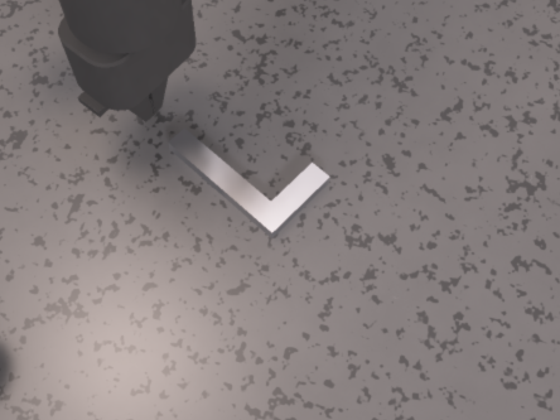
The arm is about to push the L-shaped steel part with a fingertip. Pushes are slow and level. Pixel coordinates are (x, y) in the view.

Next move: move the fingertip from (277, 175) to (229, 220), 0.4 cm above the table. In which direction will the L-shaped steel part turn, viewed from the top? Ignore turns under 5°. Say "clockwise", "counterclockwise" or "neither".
clockwise
